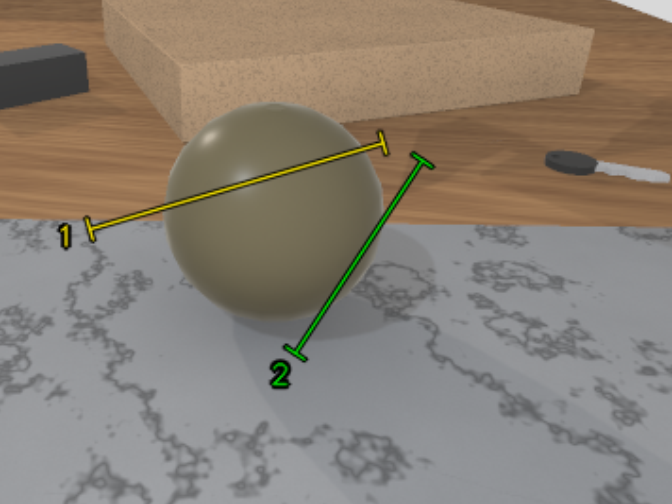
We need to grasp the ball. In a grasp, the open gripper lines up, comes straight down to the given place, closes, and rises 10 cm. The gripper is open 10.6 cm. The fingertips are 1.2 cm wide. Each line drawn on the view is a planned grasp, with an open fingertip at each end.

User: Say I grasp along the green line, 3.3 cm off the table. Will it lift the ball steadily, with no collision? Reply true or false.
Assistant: false
